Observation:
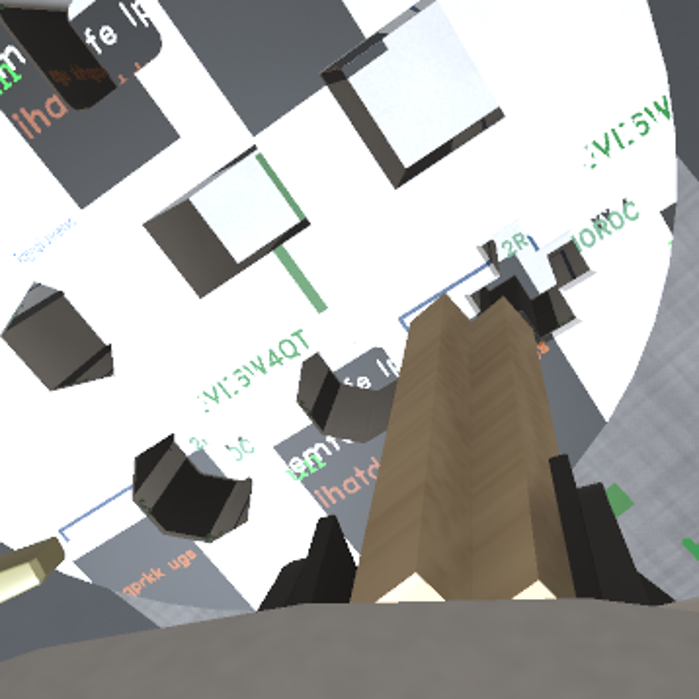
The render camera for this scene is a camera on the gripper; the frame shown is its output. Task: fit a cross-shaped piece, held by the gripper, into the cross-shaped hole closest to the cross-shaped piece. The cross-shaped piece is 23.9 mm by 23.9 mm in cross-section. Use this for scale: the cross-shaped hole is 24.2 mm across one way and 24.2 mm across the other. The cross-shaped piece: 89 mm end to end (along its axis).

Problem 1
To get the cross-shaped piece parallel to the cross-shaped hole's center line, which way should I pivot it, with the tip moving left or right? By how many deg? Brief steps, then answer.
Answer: Tip at (469, 352)
50 mm back along its center line: (469, 477)
If it were straight, that would be at (470, 477)
The difference has a component of 1.6 px left
At about 7.36 px/mm, that's 1.6 / 7.36 = 0.2 mm
Its rear end leans asin(0.2 / 50) = 0° that way
=> 0°

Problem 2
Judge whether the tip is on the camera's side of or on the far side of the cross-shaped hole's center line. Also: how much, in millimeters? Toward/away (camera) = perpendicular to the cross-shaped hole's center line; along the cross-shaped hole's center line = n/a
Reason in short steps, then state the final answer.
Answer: Tip at (469, 352), cross-shaped hole at (530, 283)
Gap along the axis ≈ 22.0 mm
Pushed straight in, it lands at (469, 317)
Its miss has a component of 26.1 px away from the camera
Scale that way ≈ 4.56 px/mm
Offset = 26.1 / 4.56 = 5.7 mm
=> far side, 5.7 mm

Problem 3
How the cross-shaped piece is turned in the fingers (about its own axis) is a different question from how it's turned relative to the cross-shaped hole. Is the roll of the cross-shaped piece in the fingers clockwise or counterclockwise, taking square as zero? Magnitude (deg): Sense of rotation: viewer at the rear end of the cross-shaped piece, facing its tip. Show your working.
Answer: Across its tip, its midline runs from (423, 390) to (518, 312)
Square in the fingers, that would run from (410, 369) to (530, 335)
So it's rolled about 25° counterclockwise
=> counterclockwise, 25°

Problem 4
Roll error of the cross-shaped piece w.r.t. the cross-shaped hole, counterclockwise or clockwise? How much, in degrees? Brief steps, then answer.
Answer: Across its tip, its midline runs from (423, 390) to (518, 312)
Matched to the cross-shaped hole, that would run from (417, 383) to (523, 320)
So it's rolled about 9° counterclockwise
=> counterclockwise, 9°

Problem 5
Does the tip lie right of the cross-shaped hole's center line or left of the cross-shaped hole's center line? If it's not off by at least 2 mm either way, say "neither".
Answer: left

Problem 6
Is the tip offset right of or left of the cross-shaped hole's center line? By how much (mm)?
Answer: left, 13.6 mm

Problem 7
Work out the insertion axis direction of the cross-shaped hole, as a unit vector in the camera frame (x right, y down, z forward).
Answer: [0.01, -0.40, 0.92]

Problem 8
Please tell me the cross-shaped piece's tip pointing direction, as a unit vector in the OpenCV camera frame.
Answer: [0.02, -0.40, 0.92]
